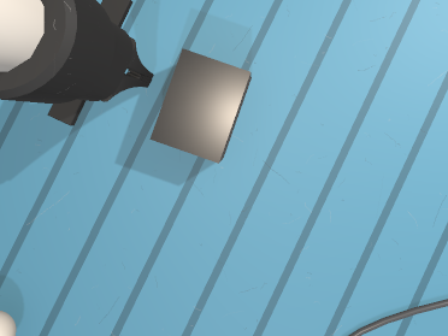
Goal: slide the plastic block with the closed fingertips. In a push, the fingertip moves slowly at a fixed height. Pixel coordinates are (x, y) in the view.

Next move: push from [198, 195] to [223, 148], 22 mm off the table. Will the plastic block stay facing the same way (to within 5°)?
No
